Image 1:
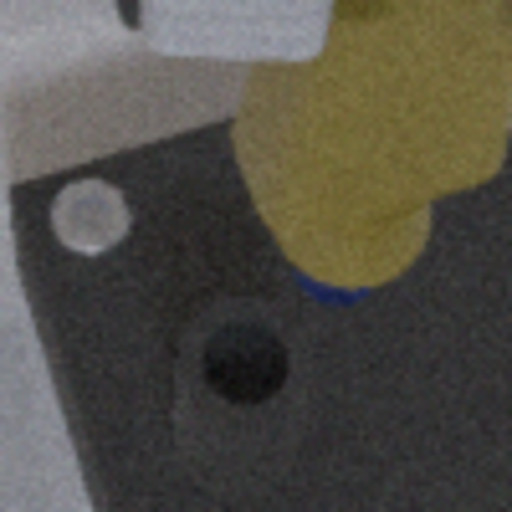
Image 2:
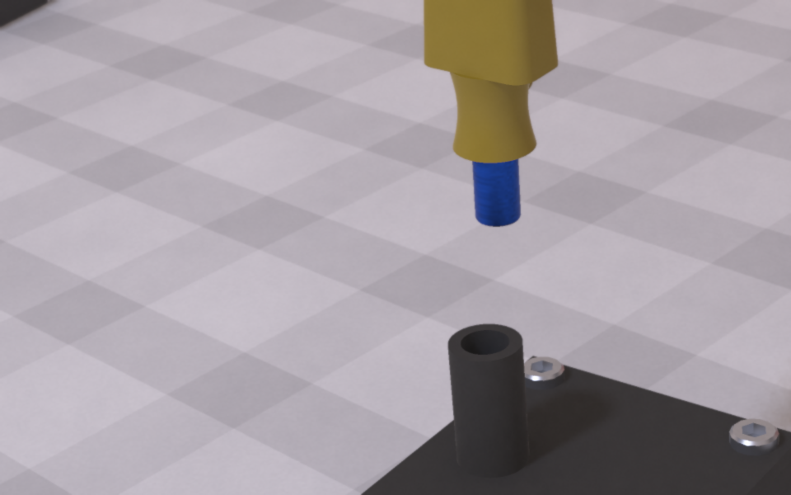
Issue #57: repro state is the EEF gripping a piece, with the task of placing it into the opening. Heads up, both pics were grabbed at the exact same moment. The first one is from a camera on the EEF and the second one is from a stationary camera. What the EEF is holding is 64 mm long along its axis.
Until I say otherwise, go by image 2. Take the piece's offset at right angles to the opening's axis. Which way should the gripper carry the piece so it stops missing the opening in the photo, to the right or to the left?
It should carry it to the left.
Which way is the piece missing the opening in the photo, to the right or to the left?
It's missing it to the right.
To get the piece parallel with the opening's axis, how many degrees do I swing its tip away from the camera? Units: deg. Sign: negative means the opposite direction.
-1.1
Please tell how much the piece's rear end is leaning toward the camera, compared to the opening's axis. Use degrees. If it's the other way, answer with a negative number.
1.1
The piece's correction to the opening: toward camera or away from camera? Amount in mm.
Away from camera, 4 mm.
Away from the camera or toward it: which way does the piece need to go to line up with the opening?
away
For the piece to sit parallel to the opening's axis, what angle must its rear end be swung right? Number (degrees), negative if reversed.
-0.8
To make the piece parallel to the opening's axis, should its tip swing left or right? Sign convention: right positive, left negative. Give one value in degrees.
0.8
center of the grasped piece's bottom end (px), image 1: [335, 266]
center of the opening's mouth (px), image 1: [245, 361]
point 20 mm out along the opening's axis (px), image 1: [257, 260]
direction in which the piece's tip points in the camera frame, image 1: [-0.04, 0.56, 0.83]
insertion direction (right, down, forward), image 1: [-0.02, 0.56, 0.83]
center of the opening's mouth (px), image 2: [485, 342]
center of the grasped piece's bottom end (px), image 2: [498, 216]
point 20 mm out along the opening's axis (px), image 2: [475, 201]
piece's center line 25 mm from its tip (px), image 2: [488, 21]
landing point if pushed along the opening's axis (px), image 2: [507, 357]
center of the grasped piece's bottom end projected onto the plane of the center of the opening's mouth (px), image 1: [315, 365]
